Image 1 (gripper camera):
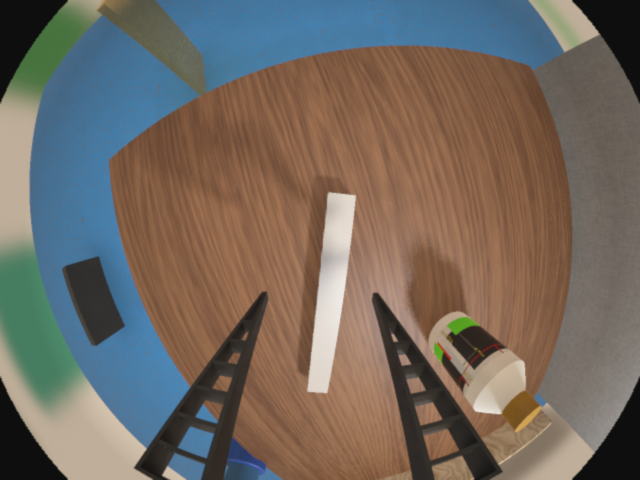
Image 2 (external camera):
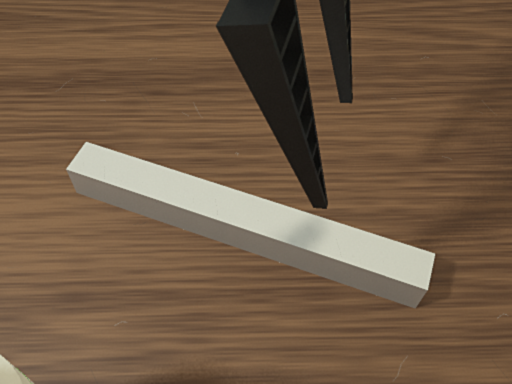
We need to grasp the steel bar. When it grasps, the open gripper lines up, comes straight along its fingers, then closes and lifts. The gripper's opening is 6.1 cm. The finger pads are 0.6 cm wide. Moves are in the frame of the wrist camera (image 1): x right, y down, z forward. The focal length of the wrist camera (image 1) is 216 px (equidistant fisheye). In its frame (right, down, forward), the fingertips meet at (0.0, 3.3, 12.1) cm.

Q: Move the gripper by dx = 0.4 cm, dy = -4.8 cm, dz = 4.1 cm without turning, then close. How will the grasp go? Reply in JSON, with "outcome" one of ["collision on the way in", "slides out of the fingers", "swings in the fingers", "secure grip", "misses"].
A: {"outcome": "misses"}
